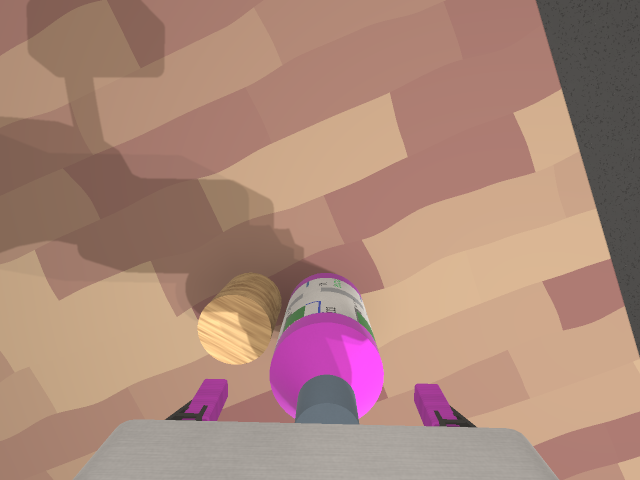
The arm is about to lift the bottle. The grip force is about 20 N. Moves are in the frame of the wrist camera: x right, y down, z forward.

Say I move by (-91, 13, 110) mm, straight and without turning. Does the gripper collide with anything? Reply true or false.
true

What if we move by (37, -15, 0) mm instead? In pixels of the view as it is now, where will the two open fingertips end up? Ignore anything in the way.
(316, 351) and (502, 355)

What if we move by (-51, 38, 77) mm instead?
(179, 396) and (300, 398)
